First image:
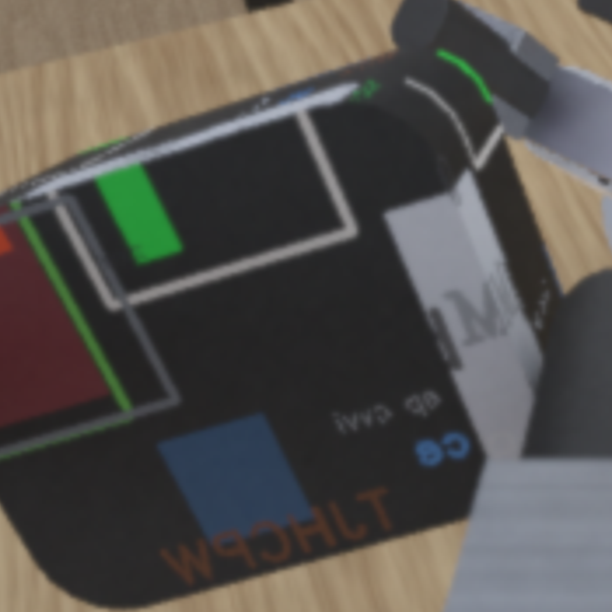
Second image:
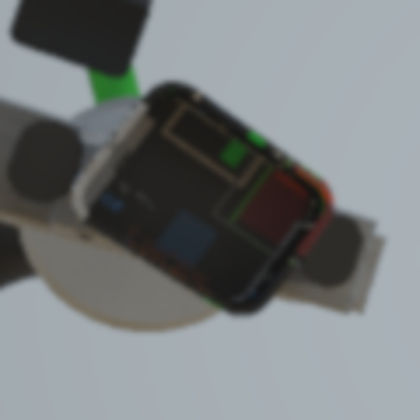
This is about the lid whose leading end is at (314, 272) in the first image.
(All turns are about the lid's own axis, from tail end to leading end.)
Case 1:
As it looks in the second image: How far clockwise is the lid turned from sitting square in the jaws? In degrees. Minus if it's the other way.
17.3
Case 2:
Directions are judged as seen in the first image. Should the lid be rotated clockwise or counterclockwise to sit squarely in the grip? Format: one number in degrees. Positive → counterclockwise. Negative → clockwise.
-17.3
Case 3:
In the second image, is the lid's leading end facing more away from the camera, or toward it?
toward
